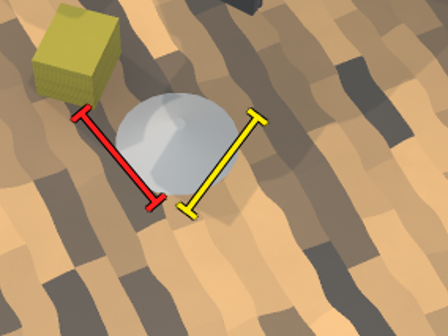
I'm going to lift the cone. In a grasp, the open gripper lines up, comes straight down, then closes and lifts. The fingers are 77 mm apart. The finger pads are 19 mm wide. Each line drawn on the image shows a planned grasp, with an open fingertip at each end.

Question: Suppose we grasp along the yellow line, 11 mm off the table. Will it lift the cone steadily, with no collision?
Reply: No
